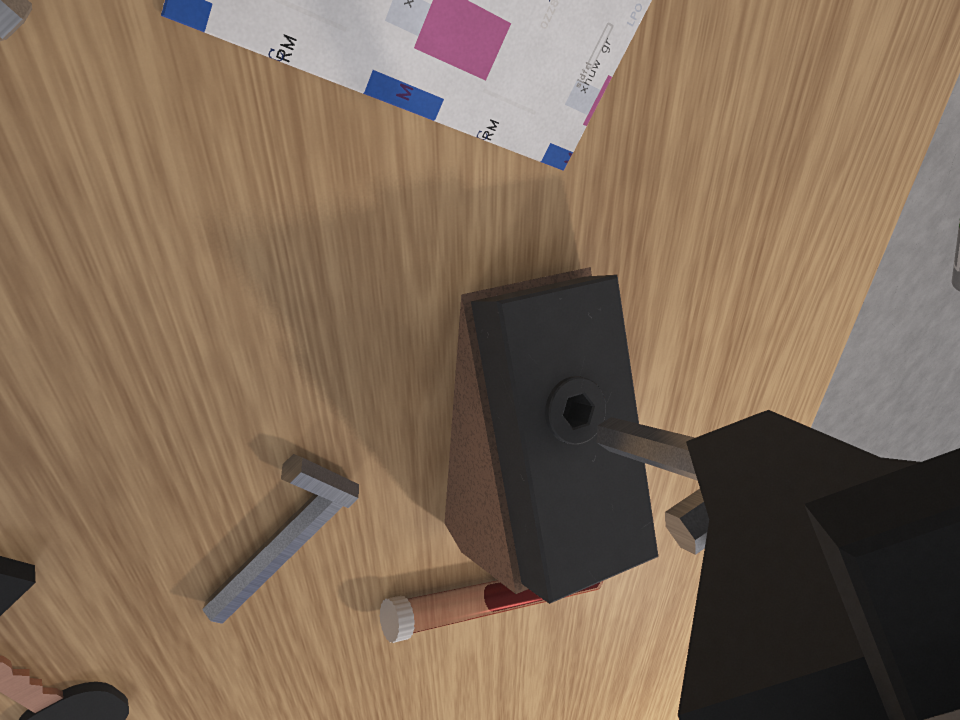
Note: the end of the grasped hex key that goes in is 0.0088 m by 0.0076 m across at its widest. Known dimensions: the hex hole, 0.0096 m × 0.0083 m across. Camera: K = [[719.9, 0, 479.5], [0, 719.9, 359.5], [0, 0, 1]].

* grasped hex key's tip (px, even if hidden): [609, 433]
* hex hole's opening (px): [578, 411]
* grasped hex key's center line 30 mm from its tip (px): [678, 453]
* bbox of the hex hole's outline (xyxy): [564, 394, 592, 427]
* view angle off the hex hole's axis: 34°
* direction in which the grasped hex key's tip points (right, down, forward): [-0.33, -0.05, 0.94]
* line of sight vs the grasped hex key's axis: 31°

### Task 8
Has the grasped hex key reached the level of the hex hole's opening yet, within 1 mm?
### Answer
no
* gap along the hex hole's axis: 10.2 mm
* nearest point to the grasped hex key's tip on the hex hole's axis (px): [600, 416]
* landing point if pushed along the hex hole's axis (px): [586, 427]

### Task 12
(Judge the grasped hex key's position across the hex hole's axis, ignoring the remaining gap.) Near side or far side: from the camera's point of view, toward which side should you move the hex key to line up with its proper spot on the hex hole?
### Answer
Near side

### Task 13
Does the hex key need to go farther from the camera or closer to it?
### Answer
Closer to the camera, by 3.9 mm.

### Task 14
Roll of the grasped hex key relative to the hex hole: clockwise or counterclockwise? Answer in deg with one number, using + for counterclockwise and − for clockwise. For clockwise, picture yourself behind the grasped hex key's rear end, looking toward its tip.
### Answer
15

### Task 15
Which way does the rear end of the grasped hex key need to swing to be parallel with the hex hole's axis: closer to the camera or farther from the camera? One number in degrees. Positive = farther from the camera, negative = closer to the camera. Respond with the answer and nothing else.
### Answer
6

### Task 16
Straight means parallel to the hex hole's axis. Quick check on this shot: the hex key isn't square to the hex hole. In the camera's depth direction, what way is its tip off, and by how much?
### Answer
Away from the camera, 6°
